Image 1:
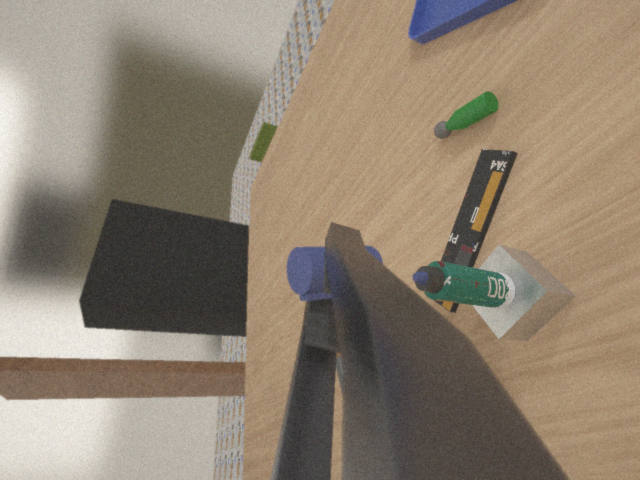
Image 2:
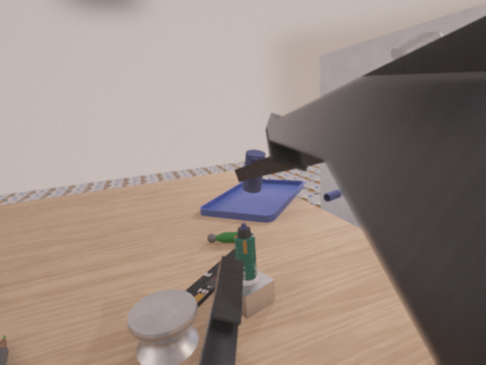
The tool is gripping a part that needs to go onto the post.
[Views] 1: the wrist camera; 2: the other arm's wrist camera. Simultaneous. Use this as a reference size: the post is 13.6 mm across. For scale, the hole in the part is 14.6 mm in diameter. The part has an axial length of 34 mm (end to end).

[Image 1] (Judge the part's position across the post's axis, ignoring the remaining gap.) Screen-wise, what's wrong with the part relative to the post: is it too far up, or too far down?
It's too far up on the screen.

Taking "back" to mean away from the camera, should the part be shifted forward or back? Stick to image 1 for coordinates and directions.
back

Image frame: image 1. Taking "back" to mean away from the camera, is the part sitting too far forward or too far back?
too far forward

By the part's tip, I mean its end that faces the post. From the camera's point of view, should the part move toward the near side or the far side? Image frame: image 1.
Toward the far side.

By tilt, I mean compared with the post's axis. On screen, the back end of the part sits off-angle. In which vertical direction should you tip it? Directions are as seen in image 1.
Up

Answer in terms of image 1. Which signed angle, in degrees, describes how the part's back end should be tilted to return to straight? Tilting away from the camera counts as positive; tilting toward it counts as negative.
+11°
